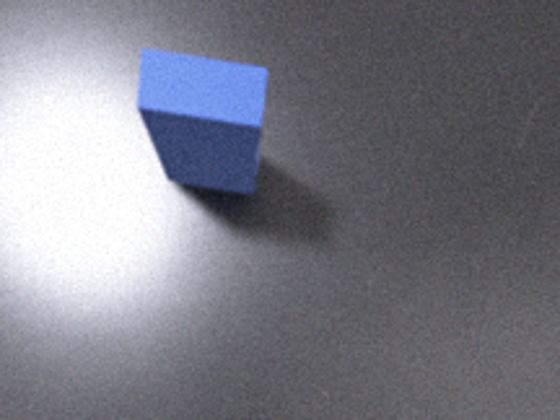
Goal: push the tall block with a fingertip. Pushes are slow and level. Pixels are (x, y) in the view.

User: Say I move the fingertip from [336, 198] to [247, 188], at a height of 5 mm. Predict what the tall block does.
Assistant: It slides, and turns clockwise by about 10° (seen from above).
